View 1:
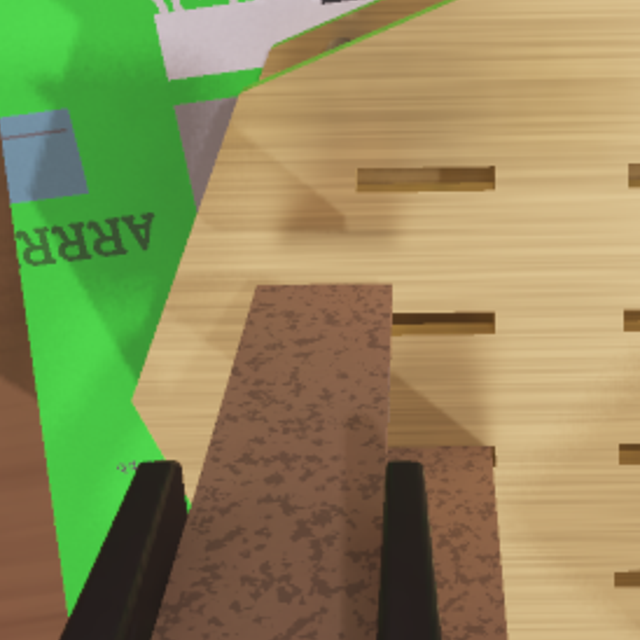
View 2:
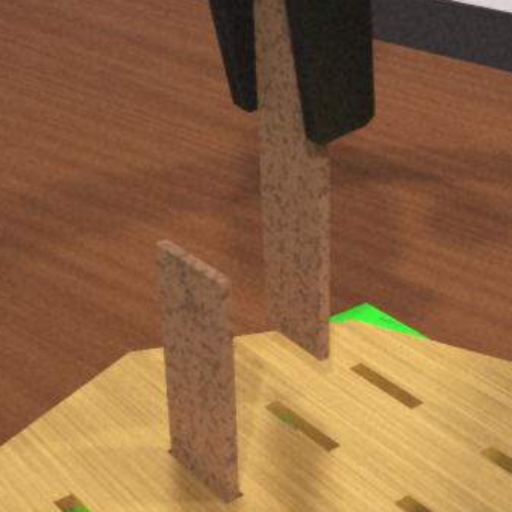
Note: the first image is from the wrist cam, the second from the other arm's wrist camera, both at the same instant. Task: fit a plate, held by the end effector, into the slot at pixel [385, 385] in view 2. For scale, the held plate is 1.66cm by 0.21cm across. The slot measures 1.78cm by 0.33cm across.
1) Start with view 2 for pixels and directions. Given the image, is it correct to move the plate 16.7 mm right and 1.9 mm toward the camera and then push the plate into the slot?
Not yet. Swing the plate's rear end 2° away from the camera, pivoting on its tip. Then make that move, and push it straight in.
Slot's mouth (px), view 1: (424, 179)
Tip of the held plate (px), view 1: (325, 291)
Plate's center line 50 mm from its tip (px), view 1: (277, 579)
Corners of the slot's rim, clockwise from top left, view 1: (354, 168), (494, 166), (494, 190), (355, 193)
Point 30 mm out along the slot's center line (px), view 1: (422, 277)
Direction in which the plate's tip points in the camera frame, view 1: [-0.02, -0.32, 0.95]
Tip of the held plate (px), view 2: (297, 340)
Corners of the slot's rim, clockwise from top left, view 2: (348, 368), (361, 362), (424, 402), (411, 409)
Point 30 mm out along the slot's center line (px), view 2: (392, 243)
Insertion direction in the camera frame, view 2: [-0.05, 0.88, 0.47]
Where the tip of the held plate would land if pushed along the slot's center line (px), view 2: (297, 378)
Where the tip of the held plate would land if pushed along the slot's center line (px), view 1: (331, 264)

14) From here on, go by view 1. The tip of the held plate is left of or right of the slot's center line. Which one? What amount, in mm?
Left, 10.4 mm
